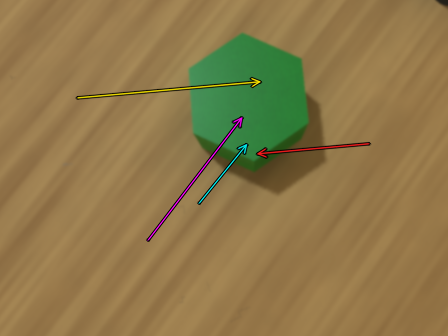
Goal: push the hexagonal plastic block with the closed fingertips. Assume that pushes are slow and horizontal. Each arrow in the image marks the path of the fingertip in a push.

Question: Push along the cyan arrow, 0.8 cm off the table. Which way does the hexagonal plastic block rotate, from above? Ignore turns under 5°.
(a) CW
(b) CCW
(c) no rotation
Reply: b
